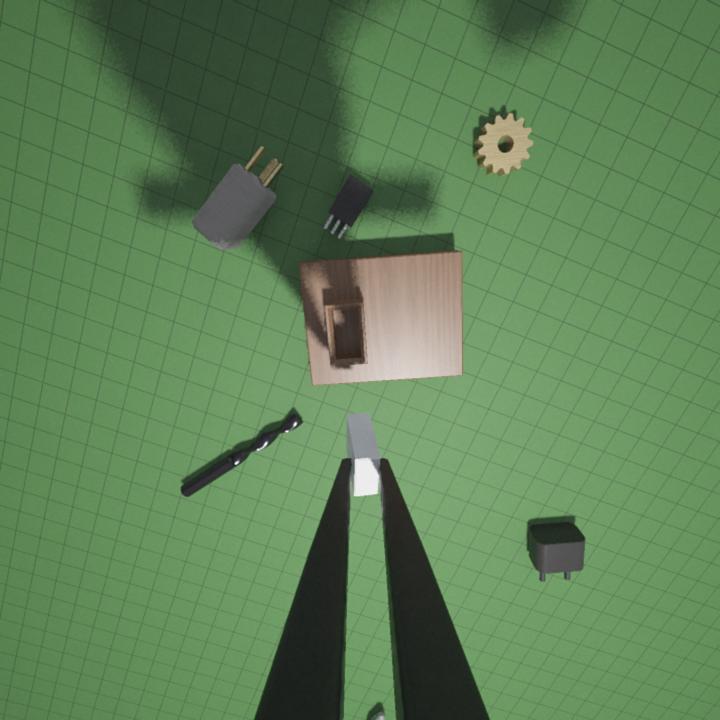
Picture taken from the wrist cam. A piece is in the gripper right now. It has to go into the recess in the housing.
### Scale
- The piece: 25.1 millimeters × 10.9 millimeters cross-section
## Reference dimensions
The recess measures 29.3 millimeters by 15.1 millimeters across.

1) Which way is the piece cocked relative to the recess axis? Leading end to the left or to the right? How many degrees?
left, 10 degrees
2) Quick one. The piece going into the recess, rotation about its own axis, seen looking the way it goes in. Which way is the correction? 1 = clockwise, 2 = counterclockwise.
2
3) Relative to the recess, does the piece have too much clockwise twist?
Yes.
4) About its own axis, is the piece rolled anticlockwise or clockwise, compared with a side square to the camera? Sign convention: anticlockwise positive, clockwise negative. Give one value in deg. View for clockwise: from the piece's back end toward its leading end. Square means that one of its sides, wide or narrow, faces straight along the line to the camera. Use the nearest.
-10
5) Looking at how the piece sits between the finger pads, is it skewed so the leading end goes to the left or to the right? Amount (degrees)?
left, 9 degrees
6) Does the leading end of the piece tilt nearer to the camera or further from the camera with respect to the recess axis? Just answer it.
nearer
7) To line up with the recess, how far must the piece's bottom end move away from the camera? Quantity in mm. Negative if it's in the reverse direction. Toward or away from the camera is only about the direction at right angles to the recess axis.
-37.6
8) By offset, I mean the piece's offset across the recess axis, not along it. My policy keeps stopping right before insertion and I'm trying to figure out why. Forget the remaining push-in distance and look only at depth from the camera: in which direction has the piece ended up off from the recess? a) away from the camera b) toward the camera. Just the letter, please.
a
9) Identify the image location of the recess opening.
[346, 335]
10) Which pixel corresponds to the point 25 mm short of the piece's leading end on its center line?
[365, 470]
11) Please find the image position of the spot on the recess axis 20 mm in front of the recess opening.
[345, 343]
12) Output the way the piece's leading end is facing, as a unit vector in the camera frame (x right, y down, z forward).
[-0.15, -0.58, 0.80]
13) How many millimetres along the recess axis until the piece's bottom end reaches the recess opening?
Hard to tell from nearly end-on: roughly 42 to 67 mm. A side view would help.
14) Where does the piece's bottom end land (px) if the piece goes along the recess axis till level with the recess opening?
[357, 396]
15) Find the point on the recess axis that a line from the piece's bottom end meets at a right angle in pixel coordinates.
[343, 357]
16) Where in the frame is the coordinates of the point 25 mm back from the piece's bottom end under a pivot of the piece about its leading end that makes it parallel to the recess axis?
[356, 456]
